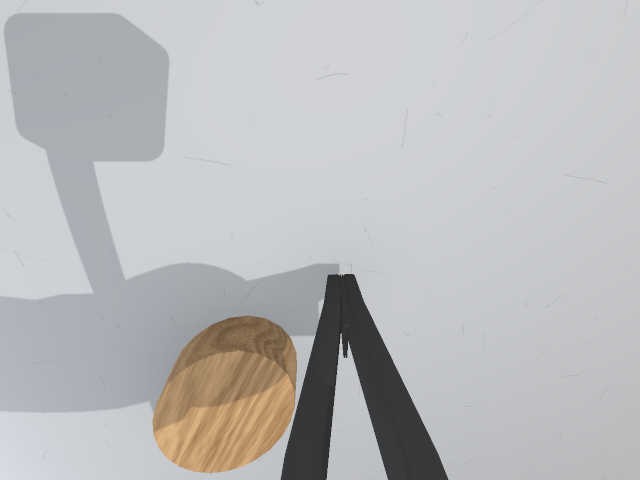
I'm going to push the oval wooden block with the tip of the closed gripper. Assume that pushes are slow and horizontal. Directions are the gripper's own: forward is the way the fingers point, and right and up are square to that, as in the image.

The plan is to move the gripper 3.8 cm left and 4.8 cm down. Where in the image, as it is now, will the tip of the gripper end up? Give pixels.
(267, 361)

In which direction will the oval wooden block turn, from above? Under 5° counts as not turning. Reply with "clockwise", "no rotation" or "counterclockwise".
no rotation
